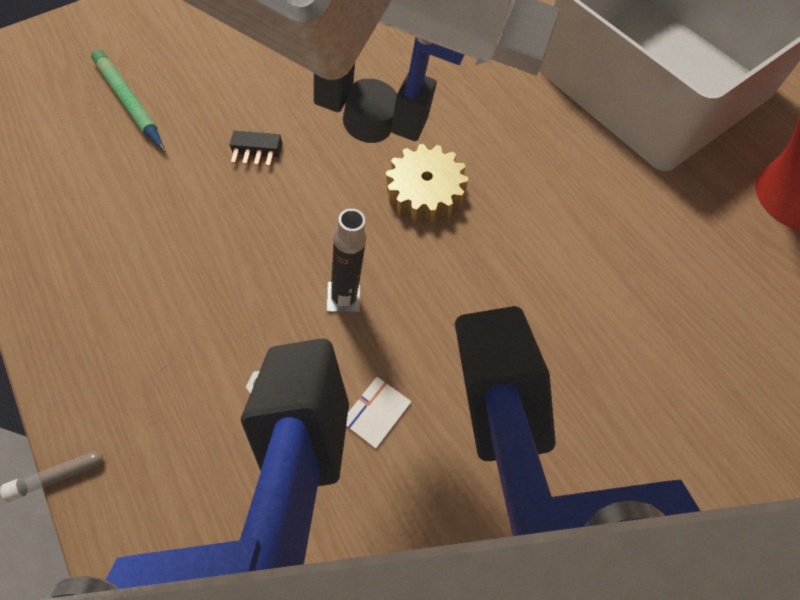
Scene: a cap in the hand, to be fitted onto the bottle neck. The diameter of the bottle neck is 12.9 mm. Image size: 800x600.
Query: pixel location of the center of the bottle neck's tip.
(351, 219)
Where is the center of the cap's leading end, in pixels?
(367, 123)
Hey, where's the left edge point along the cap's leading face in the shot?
(342, 117)
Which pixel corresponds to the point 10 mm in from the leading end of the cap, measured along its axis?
(372, 103)
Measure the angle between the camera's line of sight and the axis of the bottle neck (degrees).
34 degrees
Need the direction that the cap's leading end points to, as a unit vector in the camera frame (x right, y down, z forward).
[-0.23, 0.39, 0.89]
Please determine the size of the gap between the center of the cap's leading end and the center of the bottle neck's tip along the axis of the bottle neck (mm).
66.4 mm
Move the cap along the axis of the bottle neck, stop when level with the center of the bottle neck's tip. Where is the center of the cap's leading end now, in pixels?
(355, 222)
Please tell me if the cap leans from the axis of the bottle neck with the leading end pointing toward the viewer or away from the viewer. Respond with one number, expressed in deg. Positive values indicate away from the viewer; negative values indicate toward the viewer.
2
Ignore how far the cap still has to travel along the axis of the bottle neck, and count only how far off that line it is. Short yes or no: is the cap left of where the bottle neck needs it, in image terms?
No
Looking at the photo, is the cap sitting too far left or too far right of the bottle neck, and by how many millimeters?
Too far right, 2.0 mm
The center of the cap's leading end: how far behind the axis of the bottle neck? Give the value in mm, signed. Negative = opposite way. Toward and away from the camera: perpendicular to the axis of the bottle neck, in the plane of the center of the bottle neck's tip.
-1.5
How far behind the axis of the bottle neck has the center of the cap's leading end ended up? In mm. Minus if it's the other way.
-1.5
